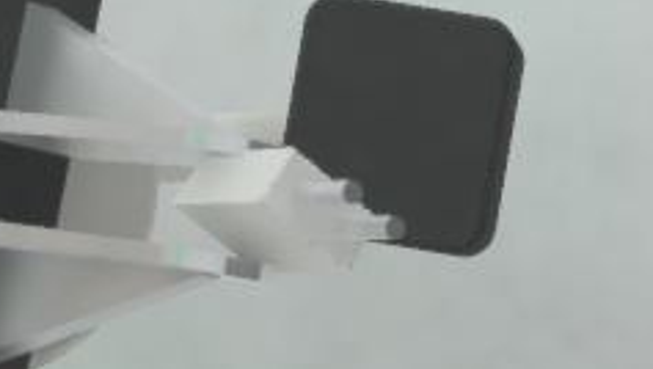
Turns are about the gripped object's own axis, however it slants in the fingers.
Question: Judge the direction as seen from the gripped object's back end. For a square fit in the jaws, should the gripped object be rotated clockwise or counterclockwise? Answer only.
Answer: clockwise

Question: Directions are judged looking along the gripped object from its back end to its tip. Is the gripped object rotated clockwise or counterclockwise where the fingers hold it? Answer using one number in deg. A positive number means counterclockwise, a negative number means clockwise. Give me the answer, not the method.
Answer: 25
